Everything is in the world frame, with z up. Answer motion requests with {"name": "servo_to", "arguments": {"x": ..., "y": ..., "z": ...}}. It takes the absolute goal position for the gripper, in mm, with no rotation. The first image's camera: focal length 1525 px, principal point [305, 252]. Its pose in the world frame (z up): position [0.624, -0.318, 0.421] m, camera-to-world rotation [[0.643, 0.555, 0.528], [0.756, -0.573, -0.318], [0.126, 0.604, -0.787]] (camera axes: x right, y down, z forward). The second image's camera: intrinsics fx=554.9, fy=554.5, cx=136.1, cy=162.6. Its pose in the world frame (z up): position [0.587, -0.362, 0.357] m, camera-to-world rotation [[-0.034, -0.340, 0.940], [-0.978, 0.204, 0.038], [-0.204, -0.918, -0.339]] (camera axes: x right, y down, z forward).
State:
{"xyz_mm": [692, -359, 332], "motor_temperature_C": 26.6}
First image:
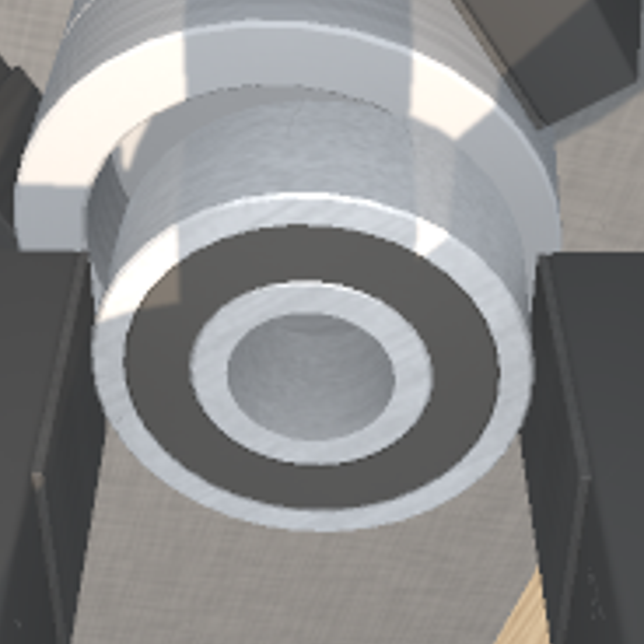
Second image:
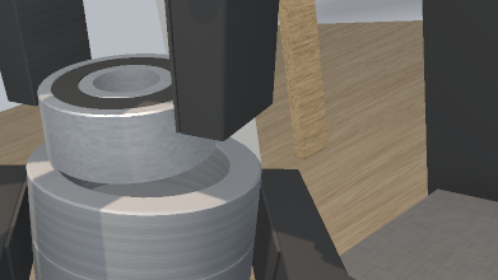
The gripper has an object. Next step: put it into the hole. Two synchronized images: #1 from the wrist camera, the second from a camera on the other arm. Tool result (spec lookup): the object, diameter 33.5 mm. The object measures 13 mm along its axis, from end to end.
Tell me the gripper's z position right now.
332
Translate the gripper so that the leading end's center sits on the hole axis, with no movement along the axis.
{"name": "servo_to", "arguments": {"x": 690, "y": -361, "z": 331}}
